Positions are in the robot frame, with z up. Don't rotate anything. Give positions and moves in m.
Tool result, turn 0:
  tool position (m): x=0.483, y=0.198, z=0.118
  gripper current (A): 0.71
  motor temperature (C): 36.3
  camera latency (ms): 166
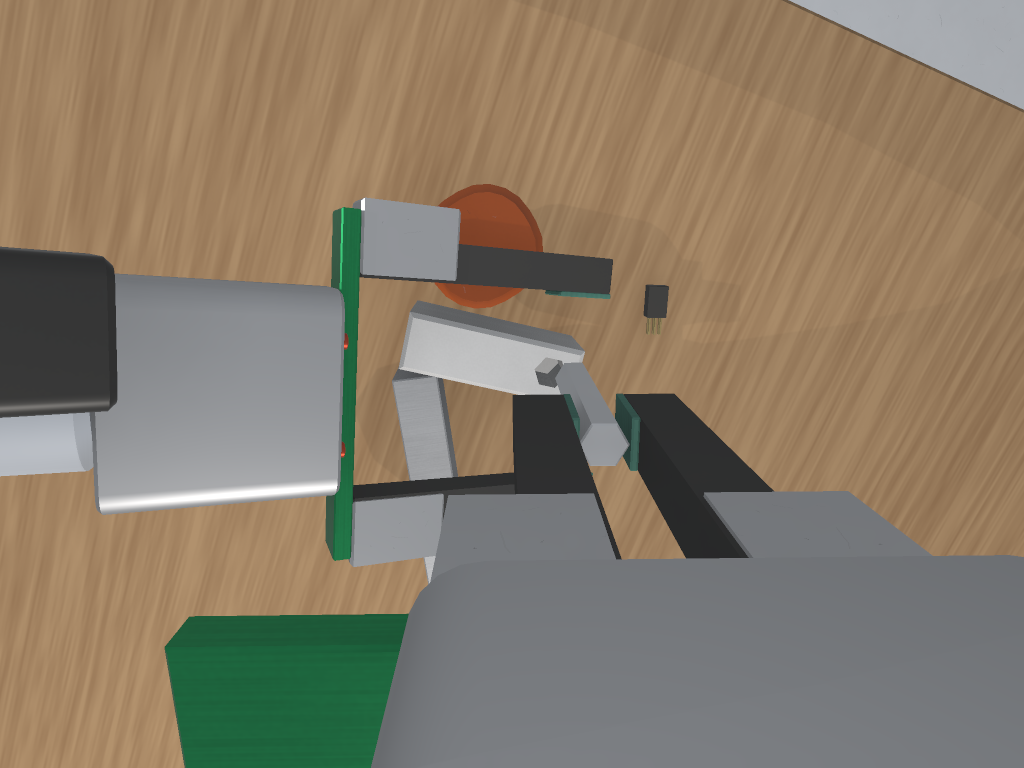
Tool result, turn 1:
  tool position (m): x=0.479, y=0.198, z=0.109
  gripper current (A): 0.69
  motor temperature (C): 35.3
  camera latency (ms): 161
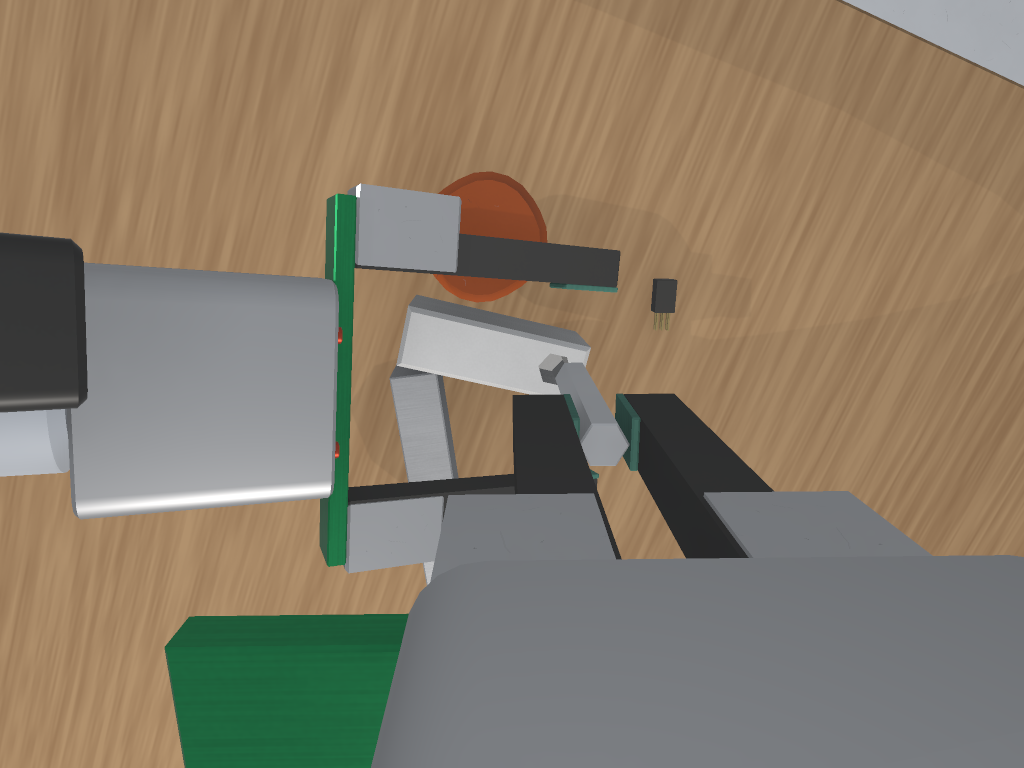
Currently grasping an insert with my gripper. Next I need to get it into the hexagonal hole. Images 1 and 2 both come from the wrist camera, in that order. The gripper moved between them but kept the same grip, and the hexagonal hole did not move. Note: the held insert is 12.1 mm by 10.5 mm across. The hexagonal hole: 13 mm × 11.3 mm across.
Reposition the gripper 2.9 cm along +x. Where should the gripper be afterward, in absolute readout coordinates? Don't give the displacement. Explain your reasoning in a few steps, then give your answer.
Now at x=0.479, y=0.198, z=0.109
Move by x=0.029, y=0.000, z=0.000
x: 0.479 + 0.029 = 0.508
y: 0.198 + 0.000 = 0.198
z: 0.109 + 0.000 = 0.109
So: x=0.508, y=0.198, z=0.109

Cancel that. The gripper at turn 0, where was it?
x=0.483, y=0.198, z=0.118
